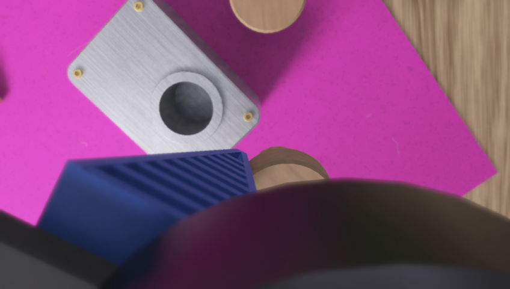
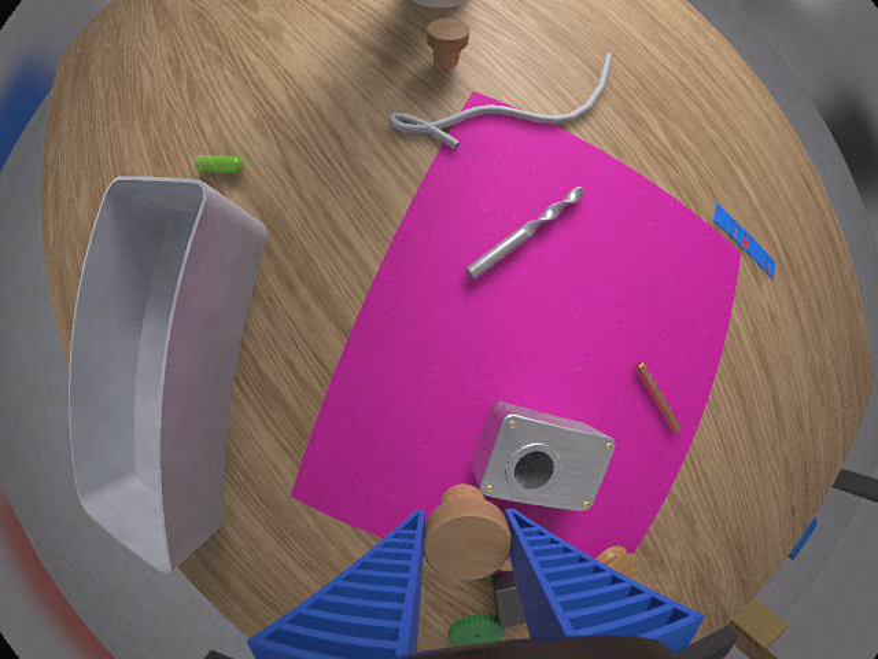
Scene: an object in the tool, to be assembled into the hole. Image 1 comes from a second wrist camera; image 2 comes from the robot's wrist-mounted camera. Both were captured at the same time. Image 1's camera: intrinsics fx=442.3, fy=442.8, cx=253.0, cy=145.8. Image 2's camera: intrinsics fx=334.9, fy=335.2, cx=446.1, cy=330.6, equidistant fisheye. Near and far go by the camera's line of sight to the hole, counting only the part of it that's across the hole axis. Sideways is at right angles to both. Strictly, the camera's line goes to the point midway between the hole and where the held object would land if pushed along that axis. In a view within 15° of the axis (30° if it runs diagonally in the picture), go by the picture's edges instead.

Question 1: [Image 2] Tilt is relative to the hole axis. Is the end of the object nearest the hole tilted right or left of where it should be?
right

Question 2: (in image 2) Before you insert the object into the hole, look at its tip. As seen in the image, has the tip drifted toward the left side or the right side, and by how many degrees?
The right side, 2 degrees
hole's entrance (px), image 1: (186, 108)
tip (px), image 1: (277, 172)
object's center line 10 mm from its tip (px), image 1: (279, 181)
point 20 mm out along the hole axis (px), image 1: (177, 116)
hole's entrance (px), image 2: (534, 470)
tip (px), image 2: (462, 503)
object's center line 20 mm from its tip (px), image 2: (465, 525)
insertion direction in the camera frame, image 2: [-0.05, 0.02, 1.00]
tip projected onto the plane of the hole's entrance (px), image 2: (457, 478)
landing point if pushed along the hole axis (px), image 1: (274, 152)
